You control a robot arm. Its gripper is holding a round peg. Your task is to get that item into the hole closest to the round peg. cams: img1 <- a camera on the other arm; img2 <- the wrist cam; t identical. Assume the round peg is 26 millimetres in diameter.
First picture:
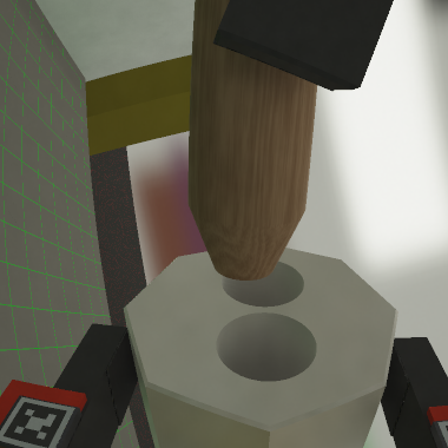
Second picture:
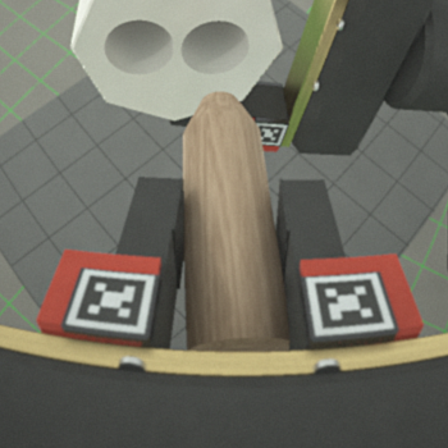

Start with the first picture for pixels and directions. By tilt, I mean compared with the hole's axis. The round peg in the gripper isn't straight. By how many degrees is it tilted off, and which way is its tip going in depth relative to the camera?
5°, tip toward the camera
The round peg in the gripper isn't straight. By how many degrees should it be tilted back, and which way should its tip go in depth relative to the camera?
5°, tip away from the camera
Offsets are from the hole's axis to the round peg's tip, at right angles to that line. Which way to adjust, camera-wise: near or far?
Near.
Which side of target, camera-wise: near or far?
Far.
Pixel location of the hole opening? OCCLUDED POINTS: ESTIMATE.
[266, 344]
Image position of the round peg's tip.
[243, 265]
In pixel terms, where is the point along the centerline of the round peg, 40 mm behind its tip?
[253, 92]
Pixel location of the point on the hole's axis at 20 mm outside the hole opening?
[270, 283]
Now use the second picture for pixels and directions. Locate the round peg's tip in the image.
[219, 105]
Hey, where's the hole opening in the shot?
[215, 48]
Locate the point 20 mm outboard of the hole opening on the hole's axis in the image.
[222, 84]
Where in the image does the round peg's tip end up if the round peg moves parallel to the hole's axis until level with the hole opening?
[211, 61]
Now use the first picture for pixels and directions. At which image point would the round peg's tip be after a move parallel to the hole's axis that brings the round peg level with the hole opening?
[242, 341]
